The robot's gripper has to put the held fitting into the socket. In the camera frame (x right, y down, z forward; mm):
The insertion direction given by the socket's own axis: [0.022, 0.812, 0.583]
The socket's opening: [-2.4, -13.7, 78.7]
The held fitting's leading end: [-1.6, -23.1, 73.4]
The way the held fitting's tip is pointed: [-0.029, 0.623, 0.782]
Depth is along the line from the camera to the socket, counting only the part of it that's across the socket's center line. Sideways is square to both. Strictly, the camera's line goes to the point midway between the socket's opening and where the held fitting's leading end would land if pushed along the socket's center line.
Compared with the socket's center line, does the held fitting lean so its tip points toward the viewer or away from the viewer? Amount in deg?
Away, 16°

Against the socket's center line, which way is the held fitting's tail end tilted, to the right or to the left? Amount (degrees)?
Right, 2°

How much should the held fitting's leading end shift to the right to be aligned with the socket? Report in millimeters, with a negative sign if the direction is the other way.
-1.1

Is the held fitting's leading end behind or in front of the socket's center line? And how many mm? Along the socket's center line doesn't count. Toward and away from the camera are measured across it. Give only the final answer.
Behind, 1.1 mm
